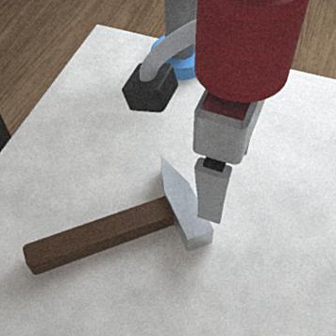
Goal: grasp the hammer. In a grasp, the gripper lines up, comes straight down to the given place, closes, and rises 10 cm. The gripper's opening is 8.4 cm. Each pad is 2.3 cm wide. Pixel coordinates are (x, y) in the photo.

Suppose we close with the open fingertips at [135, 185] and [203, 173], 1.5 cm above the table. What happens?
It swings in the fingers, since they grip too far from its center of mass.
